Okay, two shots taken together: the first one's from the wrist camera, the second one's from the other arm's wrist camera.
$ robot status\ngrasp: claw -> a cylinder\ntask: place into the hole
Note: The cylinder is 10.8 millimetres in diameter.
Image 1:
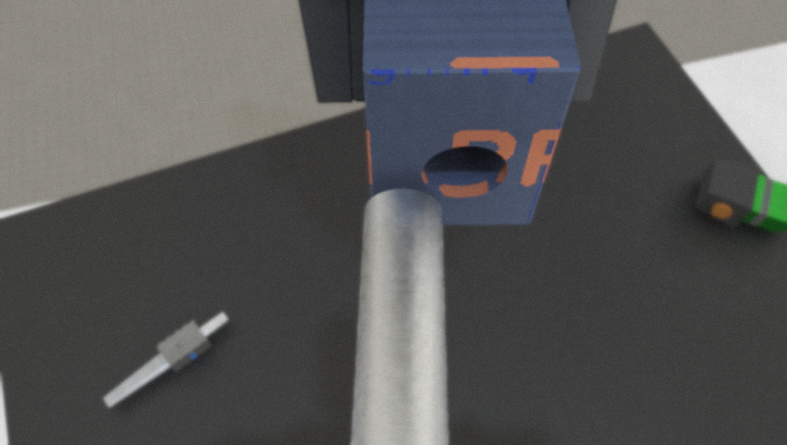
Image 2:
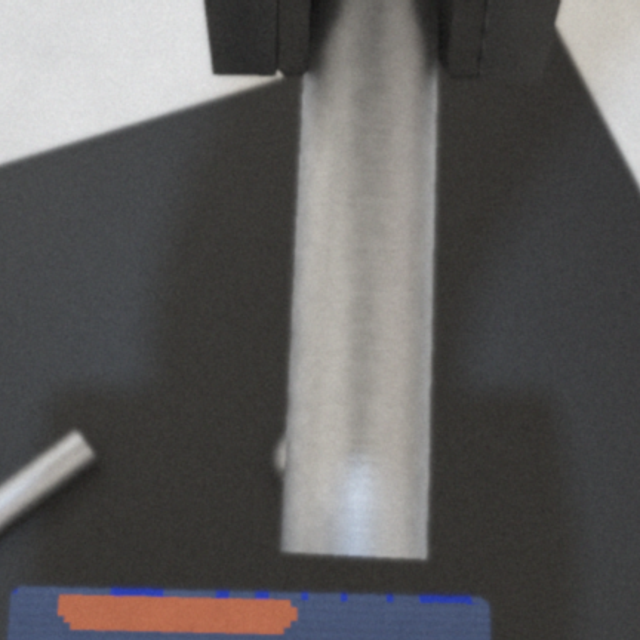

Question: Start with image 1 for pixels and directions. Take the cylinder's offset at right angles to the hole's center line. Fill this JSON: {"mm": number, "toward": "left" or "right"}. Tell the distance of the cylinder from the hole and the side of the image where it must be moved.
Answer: {"mm": 8.7, "toward": "right"}

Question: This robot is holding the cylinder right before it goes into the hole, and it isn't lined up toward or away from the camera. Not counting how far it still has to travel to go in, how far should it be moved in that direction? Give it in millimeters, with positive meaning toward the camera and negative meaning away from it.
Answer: +4.3 mm

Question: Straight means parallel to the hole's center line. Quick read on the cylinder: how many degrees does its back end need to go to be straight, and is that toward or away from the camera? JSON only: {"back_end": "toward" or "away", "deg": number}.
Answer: {"back_end": "away", "deg": 3.2}

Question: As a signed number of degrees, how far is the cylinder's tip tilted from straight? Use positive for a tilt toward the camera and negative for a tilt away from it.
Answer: -3.2°
